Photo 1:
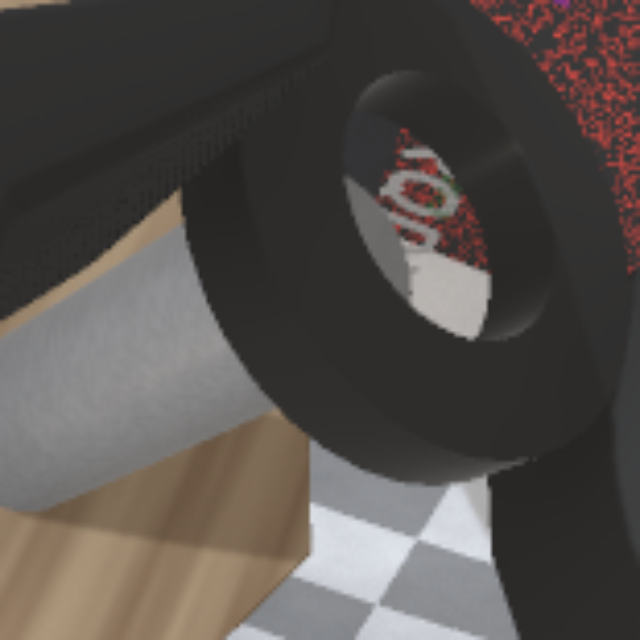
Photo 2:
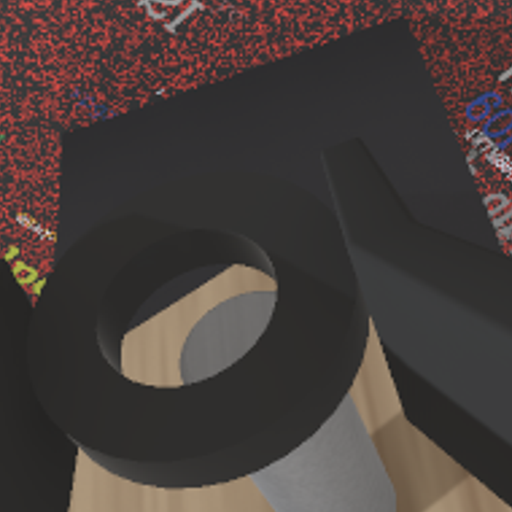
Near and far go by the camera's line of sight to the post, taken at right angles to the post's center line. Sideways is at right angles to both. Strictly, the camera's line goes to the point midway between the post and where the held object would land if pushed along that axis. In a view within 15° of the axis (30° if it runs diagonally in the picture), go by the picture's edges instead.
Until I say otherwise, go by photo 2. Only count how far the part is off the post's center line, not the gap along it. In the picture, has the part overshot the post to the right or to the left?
It has overshot to the left.

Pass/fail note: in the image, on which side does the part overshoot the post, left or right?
Left

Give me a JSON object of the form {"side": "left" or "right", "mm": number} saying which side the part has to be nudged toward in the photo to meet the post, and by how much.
{"side": "right", "mm": 3}

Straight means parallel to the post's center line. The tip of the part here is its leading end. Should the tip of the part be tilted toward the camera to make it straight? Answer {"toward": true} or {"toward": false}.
{"toward": true}

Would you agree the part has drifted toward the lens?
Yes

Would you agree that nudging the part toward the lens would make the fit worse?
Yes

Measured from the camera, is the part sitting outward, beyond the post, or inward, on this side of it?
Inward
